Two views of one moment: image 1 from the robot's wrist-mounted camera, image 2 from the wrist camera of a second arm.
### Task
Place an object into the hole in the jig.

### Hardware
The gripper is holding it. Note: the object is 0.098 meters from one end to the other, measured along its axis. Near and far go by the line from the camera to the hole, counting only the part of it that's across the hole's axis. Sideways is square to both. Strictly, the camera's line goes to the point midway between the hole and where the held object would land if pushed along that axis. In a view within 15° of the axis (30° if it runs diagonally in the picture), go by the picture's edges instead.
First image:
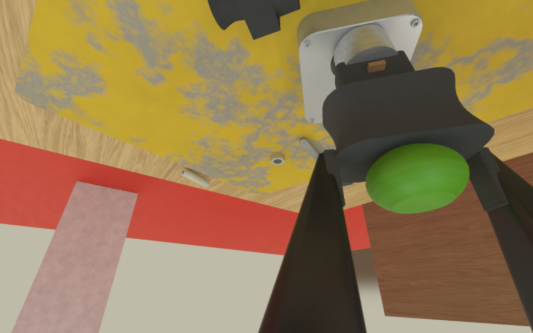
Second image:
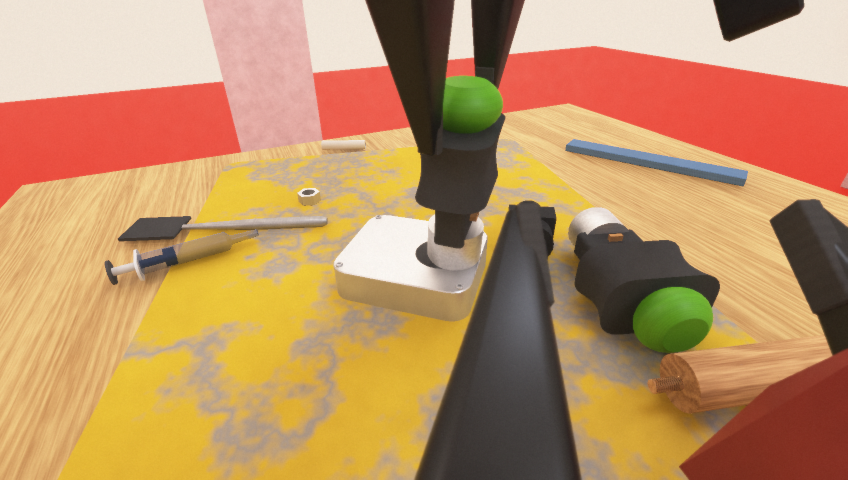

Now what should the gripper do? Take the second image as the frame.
Swing the object's tail end 2.8° farther from the camera, pivoting on its tip. Move the object 7 mm left and 3 mm farther from the camera. Then slide it straight in.
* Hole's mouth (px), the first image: (356, 60)
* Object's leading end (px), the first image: (359, 50)
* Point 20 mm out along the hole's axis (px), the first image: (362, 82)
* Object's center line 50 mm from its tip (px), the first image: (384, 111)
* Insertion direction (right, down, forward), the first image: [0.00, -0.88, 0.48]
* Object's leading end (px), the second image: (453, 254)
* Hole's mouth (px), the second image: (441, 253)
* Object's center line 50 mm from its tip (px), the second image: (459, 177)
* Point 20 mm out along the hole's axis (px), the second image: (441, 223)
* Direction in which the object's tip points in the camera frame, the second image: [-0.01, 0.82, 0.57]
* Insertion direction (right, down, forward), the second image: [0.02, 0.85, 0.52]
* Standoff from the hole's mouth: 1 mm
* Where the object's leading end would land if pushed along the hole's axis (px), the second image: (453, 256)
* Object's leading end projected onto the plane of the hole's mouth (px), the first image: (359, 49)
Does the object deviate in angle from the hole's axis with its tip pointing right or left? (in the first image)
Left
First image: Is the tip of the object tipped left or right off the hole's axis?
Left
